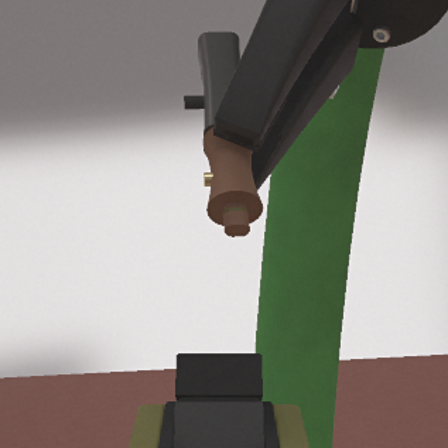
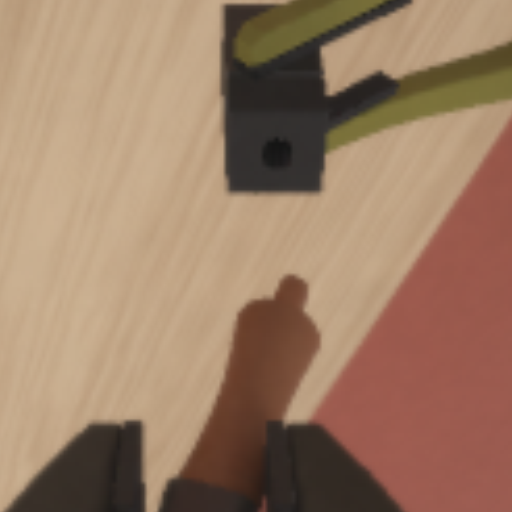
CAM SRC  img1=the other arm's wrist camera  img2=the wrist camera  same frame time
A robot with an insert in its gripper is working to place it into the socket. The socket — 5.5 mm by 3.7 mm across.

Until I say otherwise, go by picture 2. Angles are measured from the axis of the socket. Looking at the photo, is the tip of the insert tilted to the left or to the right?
To the right.
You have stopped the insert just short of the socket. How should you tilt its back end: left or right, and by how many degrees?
Right, 20°
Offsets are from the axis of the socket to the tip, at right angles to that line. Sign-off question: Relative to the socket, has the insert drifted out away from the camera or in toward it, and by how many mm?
In toward the camera, 3.6 mm
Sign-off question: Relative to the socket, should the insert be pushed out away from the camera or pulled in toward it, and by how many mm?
Out away from the camera, 3.6 mm
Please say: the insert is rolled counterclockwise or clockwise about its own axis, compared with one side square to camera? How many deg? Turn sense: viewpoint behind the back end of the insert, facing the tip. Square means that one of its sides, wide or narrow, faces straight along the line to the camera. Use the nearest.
Unclear from this view: probably between 12° clockwise and 22° counterclockwise. I'd look again from closer, or from another side.
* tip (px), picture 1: [237, 230]
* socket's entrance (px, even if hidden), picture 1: [219, 364]
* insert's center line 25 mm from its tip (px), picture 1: [229, 156]
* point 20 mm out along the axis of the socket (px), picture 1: [219, 266]
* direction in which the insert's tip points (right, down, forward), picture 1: [0.05, 0.73, -0.68]
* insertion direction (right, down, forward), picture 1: [0.00, 0.92, -0.40]
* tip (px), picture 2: [294, 289]
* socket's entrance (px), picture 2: [276, 154]
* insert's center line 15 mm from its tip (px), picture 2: [256, 391]
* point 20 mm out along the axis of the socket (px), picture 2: [287, 261]
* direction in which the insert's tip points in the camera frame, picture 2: [0.31, -0.83, 0.46]
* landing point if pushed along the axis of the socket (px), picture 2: [278, 134]
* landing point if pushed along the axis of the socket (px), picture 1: [238, 364]
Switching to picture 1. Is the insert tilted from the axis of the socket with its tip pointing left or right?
right
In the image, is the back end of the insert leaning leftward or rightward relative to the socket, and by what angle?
Leftward, 3°
